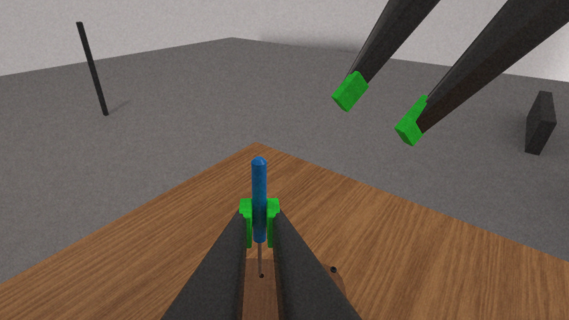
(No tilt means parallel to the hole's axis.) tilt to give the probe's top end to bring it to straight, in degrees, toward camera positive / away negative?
+2°
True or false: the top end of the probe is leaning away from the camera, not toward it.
True
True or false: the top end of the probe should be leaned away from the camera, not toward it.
False
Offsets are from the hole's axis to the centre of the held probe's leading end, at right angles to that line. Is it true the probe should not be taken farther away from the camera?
No
